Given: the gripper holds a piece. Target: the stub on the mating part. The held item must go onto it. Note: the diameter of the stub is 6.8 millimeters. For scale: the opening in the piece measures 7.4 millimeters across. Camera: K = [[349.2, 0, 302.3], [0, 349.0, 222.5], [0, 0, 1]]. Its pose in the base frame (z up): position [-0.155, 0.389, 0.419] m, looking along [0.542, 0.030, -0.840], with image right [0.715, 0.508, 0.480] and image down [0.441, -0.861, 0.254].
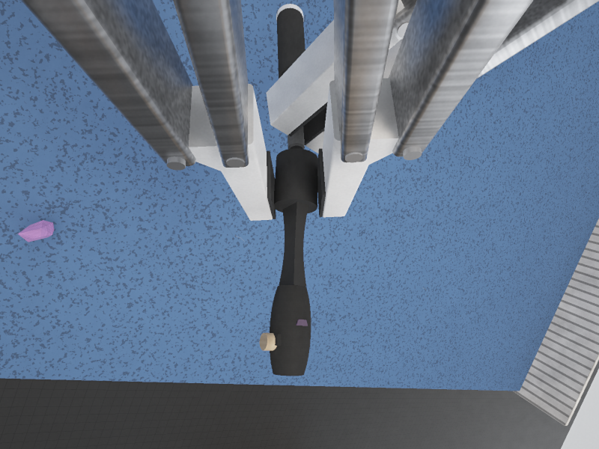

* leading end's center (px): (297, 158)
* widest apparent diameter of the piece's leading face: 42 px
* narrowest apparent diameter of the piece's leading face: 20 px
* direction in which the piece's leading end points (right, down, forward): [0.03, -0.95, 0.30]
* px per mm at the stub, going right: 2.5
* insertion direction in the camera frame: [-0.05, -0.93, 0.36]
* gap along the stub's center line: 0.2 cm
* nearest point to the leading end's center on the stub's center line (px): (296, 153)
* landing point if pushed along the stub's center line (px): (297, 154)
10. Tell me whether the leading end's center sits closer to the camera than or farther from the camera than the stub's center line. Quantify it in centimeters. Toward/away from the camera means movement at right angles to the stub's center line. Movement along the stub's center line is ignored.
farther, 0.4 cm
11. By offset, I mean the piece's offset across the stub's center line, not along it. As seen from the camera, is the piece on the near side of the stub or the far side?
far
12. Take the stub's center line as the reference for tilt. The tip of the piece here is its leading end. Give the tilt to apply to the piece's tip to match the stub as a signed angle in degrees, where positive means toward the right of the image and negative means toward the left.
-5°
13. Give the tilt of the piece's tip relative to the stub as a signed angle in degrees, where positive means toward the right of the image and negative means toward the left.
+5°
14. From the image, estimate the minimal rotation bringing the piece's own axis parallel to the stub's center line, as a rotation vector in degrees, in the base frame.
[-5, -1, 2]
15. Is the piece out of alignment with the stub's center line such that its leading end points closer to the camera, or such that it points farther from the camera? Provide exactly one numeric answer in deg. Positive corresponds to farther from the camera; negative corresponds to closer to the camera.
-3
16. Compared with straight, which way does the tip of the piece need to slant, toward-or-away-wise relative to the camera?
Away from the camera
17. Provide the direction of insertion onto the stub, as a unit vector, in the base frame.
[-0.25, 0.79, -0.56]
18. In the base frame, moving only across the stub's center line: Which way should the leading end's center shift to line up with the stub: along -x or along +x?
-x
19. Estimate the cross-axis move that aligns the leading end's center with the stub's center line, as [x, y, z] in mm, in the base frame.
[-2.8, 1.0, 2.6]
